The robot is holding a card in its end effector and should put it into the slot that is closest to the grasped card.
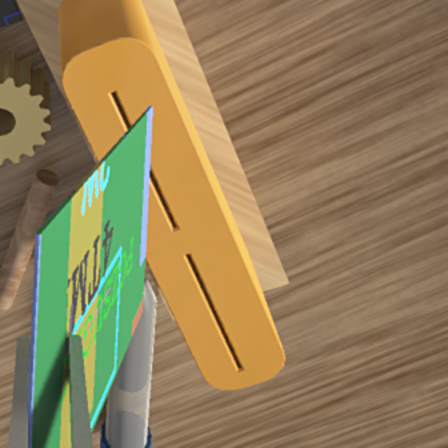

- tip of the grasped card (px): (146, 208)
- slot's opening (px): (145, 163)
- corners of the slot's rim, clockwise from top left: (111, 96), (116, 94), (176, 226), (172, 228)
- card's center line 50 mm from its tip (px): (94, 298)
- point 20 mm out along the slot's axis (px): (154, 208)
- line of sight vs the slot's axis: 38°
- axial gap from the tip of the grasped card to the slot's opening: 31.9 mm
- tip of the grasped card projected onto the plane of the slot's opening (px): (132, 135)
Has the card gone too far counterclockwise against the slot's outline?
No
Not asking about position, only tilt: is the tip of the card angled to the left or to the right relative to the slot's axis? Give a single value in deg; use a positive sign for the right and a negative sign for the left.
15
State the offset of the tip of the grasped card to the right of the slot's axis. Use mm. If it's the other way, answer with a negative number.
-2.3
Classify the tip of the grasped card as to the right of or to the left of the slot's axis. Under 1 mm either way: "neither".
left
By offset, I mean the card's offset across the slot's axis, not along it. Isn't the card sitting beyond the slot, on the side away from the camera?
No
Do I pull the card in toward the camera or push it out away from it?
Push it out away from the camera, 10.9 mm.
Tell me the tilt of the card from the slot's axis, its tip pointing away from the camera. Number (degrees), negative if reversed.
23
